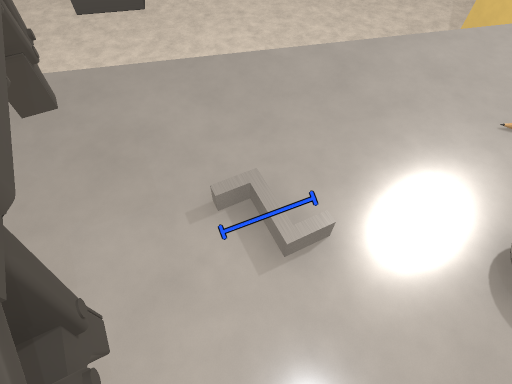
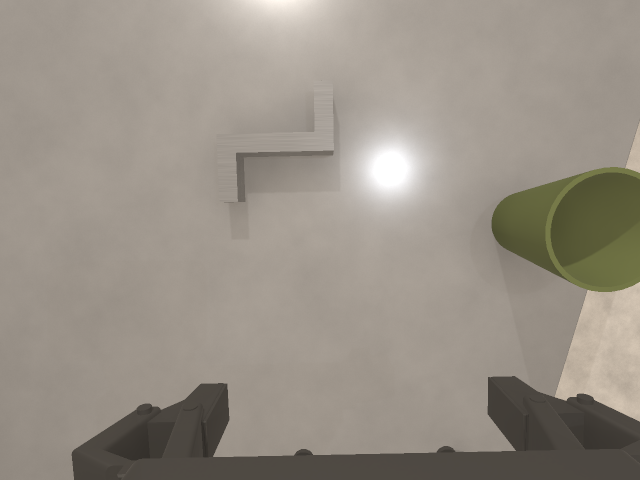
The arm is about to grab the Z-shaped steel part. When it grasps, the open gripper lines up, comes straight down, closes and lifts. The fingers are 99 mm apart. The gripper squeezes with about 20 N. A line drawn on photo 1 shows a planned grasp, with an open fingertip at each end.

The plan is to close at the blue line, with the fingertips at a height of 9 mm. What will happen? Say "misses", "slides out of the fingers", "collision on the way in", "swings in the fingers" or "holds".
holds
